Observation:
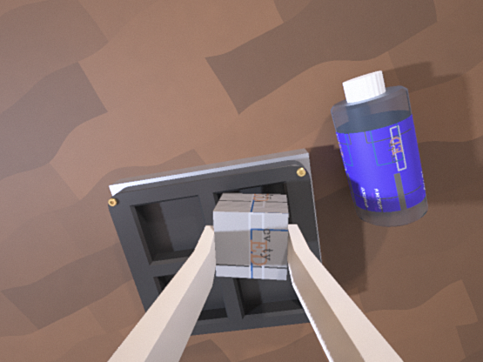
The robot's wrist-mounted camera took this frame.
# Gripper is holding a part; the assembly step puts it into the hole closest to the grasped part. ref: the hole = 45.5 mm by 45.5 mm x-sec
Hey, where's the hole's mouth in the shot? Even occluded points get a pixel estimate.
[255, 220]

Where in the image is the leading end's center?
[254, 222]

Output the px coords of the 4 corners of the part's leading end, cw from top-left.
[223, 193], [286, 194], [285, 251], [225, 248]

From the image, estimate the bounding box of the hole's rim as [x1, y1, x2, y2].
[216, 184, 292, 252]

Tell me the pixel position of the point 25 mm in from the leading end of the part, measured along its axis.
[251, 243]

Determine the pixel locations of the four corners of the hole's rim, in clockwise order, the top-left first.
[216, 194], [283, 184], [292, 244], [229, 252]

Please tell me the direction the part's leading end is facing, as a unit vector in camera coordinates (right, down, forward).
[0.10, -0.23, 0.97]

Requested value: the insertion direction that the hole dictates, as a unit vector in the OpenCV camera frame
[0.04, -0.27, 0.96]

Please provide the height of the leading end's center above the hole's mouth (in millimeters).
7.4 mm

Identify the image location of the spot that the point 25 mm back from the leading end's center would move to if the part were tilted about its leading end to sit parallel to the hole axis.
[254, 245]

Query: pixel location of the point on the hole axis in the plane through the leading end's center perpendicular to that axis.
[255, 225]

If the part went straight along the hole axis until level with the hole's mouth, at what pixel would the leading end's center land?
[254, 217]

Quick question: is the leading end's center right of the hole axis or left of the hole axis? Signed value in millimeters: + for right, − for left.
-0.4

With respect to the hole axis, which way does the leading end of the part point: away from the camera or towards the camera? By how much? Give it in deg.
away, 2°

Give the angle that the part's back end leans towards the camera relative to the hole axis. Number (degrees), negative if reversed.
2

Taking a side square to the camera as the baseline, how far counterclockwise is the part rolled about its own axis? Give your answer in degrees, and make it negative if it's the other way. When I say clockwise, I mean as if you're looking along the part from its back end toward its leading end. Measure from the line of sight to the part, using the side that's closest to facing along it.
9

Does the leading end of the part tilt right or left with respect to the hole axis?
right

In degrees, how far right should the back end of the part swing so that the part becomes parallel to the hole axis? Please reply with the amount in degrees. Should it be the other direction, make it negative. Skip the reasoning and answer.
4

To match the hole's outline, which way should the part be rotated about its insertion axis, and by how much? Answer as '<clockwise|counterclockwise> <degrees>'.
counterclockwise 9

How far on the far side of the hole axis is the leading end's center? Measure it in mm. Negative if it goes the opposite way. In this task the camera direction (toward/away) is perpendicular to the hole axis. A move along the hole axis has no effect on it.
-1.9
